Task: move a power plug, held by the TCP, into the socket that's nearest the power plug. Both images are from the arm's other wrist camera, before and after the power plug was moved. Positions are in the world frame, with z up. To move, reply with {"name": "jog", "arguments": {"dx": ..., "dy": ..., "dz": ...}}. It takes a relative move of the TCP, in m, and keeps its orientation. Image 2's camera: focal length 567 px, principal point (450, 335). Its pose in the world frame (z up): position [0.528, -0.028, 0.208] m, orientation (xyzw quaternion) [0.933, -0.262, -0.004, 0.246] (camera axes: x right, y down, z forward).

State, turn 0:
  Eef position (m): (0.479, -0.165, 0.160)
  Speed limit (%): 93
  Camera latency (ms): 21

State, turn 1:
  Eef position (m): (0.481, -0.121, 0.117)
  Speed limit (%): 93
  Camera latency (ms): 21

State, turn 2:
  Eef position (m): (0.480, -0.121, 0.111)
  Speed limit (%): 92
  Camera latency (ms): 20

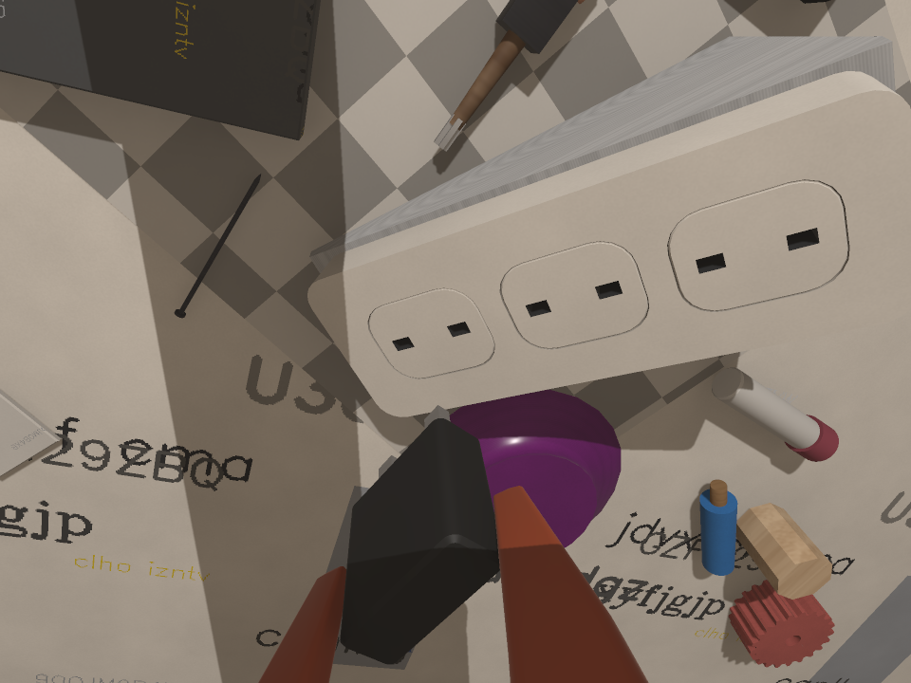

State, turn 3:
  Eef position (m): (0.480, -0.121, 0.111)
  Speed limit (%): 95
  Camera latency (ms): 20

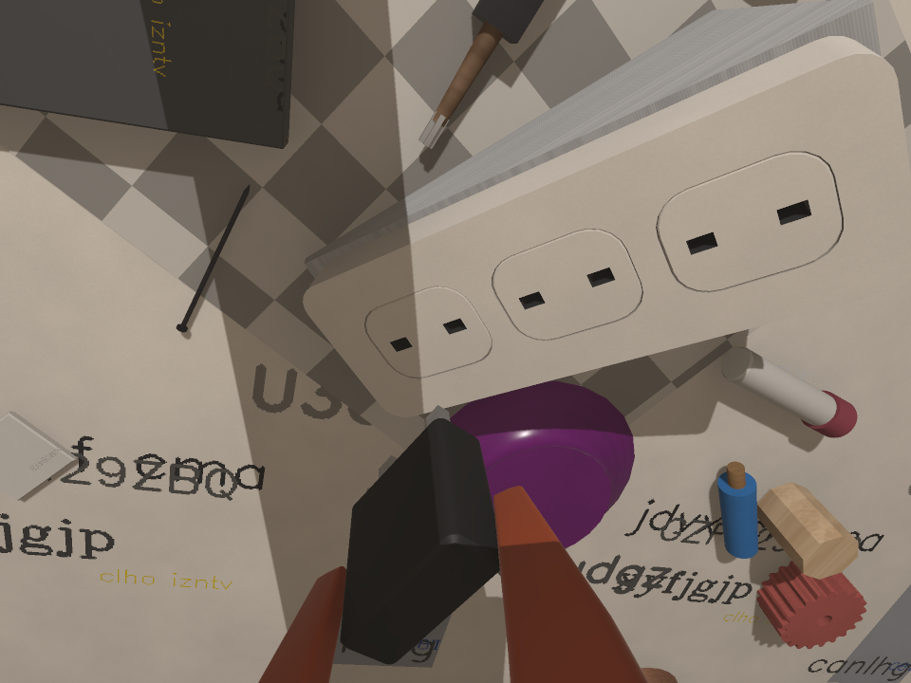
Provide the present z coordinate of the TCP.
0.111 m
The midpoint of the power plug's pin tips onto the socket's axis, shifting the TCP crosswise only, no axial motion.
{"name": "jog", "arguments": {"dx": -0.001, "dy": 0.009, "dz": 0.000}}
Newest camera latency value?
20 ms
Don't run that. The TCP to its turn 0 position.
{"name": "jog", "arguments": {"dx": -0.001, "dy": -0.044, "dz": 0.049}}
